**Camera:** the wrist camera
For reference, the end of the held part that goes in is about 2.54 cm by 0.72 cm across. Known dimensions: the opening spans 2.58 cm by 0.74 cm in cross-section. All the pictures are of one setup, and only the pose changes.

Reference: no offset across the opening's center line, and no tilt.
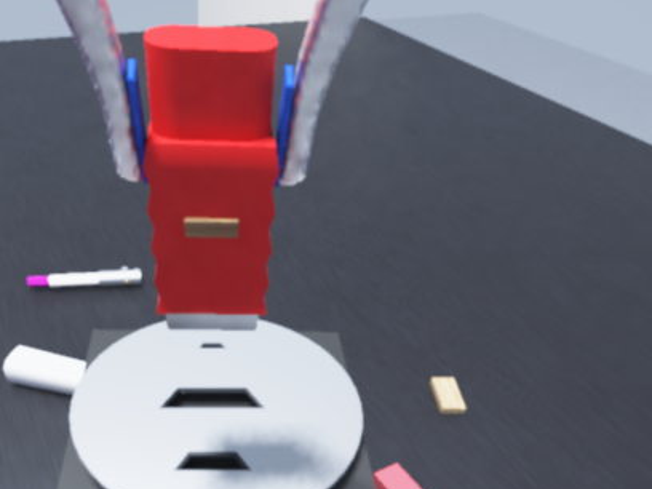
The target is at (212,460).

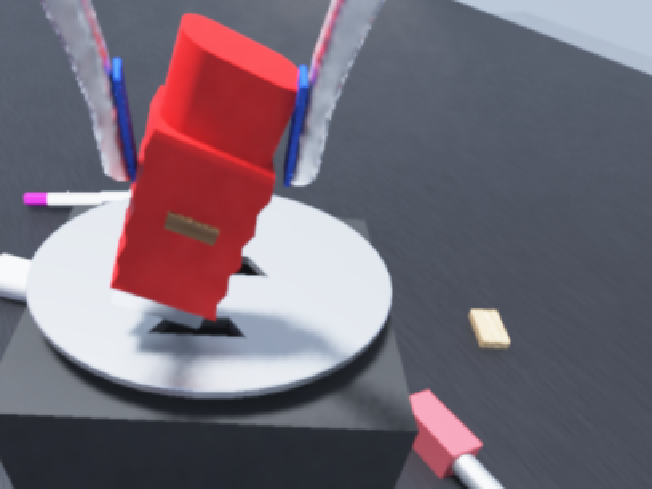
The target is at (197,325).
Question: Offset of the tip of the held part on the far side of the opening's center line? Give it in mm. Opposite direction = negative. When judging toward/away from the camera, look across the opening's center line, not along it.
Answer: -0.3
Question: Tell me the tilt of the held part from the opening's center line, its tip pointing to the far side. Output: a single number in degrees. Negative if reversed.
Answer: 6
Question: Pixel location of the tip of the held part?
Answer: (156,308)
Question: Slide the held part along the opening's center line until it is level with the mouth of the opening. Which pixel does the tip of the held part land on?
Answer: (158,327)

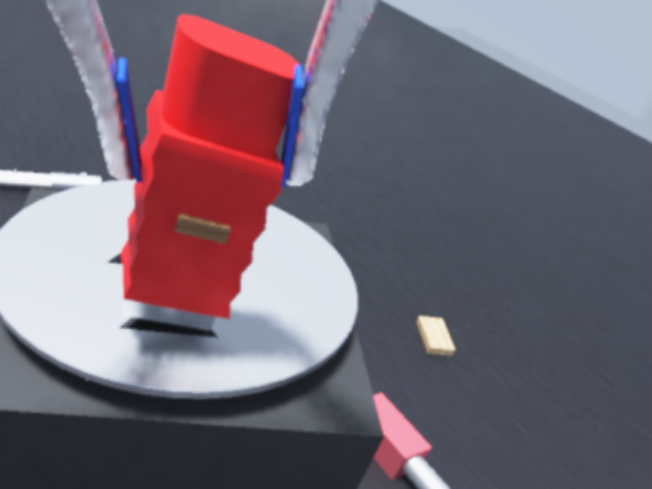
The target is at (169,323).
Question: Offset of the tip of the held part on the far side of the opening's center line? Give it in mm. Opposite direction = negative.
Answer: -2.3
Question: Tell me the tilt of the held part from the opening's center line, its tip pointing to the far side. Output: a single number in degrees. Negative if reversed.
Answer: 1
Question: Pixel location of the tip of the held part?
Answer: (166,314)
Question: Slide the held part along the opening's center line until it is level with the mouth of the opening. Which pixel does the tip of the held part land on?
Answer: (166,327)

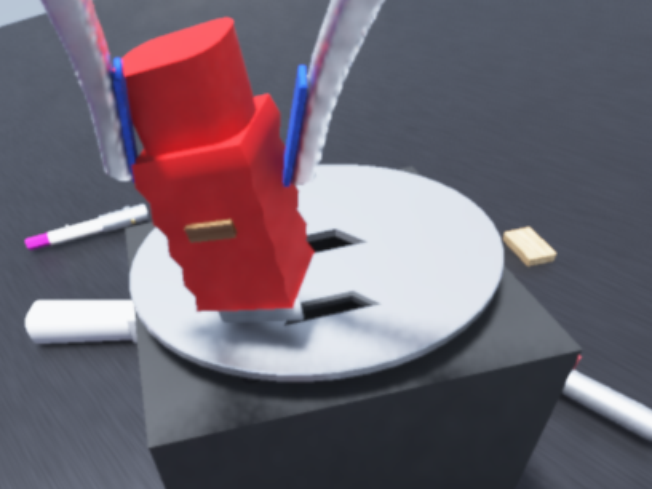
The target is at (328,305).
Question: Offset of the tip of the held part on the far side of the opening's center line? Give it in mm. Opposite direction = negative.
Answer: -5.4
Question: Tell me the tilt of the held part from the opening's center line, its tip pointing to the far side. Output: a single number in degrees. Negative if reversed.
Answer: 2
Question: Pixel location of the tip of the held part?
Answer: (265,313)
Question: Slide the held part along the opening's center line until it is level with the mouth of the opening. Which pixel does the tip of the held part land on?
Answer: (266,322)

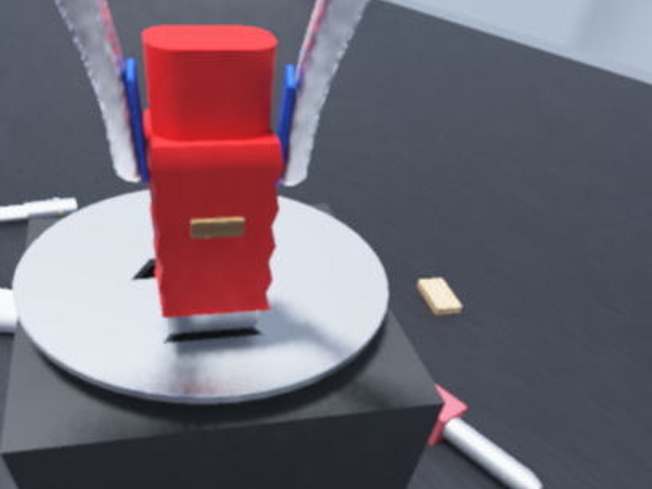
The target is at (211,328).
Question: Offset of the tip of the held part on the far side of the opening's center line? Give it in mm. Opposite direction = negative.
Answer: 0.0
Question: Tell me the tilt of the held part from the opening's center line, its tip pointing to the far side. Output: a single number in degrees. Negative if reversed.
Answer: 0
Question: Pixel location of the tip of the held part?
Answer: (211,322)
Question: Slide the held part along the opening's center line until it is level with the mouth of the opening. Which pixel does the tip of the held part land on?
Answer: (211,328)

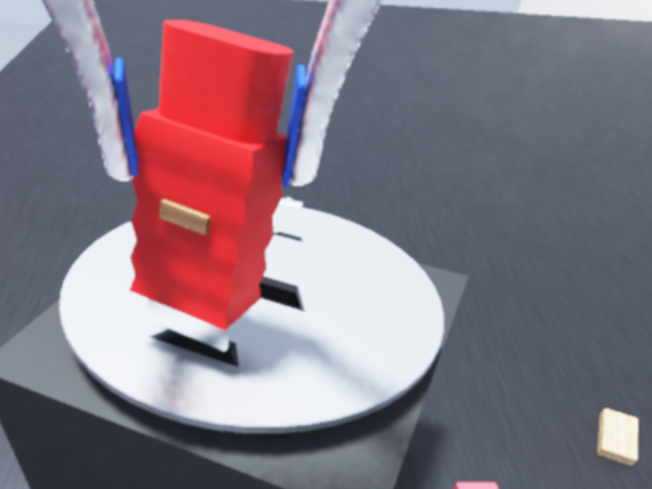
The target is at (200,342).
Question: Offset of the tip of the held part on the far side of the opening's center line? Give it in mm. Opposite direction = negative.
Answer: 0.8
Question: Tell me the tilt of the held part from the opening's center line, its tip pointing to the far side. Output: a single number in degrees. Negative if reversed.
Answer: -6
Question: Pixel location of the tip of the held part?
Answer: (192,330)
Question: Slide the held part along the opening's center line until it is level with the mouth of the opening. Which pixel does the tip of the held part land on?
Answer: (192,340)

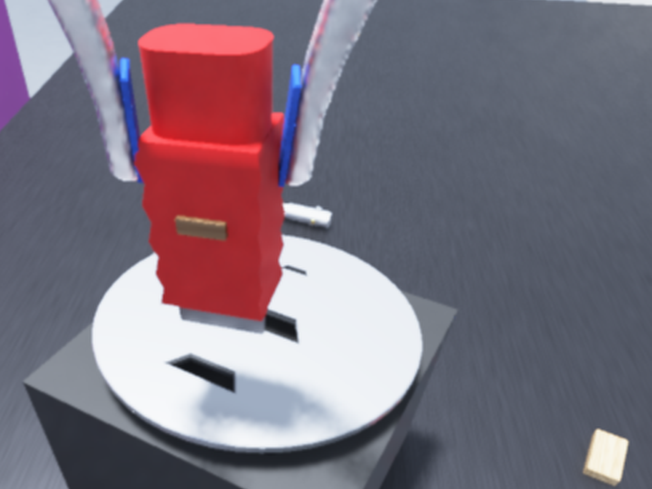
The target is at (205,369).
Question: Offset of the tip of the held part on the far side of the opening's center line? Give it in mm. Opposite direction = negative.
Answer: -9.3
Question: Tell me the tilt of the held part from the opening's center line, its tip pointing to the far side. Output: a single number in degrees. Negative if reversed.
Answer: -1
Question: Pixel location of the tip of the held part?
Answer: (225,320)
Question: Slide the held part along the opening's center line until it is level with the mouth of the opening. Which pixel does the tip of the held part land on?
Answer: (226,388)

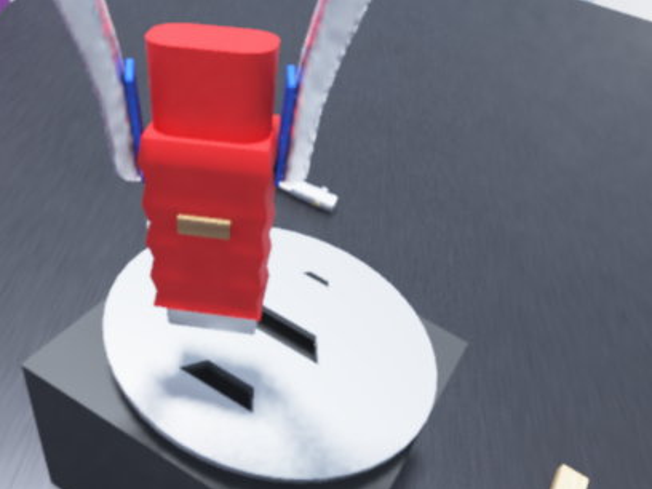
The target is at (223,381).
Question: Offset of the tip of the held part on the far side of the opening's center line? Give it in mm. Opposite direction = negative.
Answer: 0.3
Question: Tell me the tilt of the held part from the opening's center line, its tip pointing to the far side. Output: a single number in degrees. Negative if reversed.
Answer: -7
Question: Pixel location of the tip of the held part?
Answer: (213,322)
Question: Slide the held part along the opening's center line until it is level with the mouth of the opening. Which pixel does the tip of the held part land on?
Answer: (203,376)
